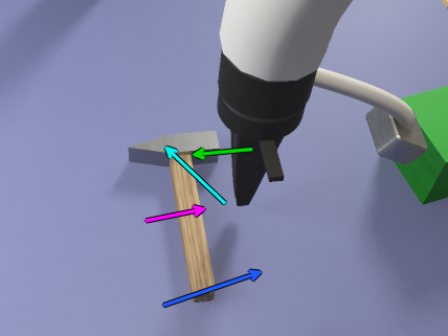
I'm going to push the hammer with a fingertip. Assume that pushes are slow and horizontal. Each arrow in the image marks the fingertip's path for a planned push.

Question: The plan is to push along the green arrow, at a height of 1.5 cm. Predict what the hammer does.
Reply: It slides along with almost no turn.
